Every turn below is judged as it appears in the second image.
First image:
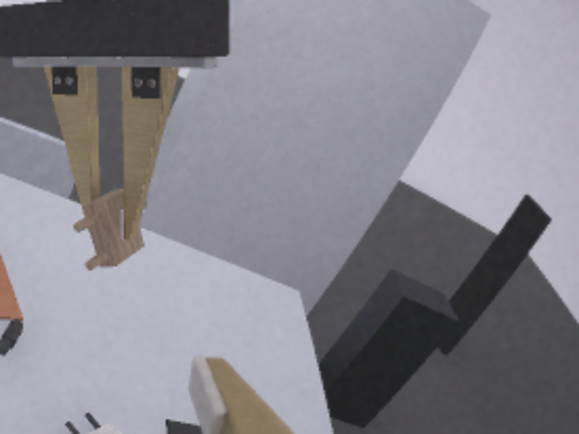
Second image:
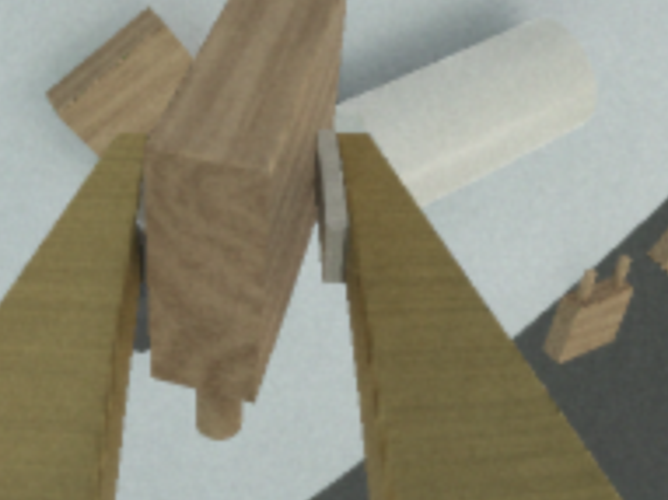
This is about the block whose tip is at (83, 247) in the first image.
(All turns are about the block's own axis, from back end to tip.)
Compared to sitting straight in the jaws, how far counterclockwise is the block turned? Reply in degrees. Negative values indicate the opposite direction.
-15
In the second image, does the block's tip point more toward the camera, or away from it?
Away
